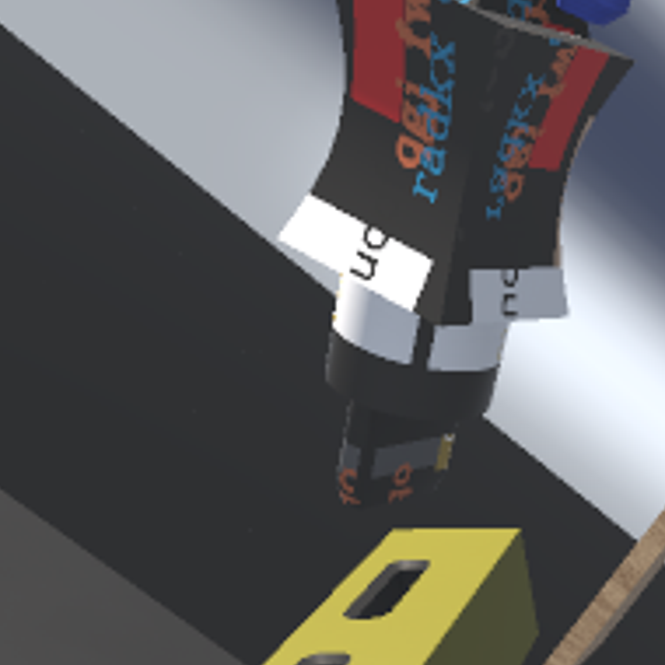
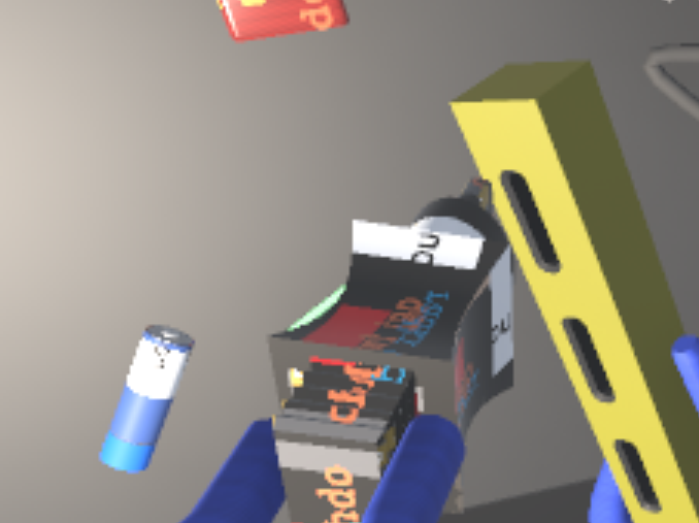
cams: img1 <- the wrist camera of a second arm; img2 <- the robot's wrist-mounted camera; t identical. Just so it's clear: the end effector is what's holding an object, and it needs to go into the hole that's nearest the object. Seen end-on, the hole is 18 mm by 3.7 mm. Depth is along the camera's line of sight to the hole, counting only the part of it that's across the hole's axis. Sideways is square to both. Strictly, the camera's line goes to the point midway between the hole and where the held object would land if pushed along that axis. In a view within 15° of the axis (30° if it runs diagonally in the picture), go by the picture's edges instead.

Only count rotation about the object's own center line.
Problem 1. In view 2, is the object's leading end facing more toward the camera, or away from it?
away
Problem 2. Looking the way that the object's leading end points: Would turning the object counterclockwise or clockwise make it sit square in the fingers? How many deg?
10° counterclockwise
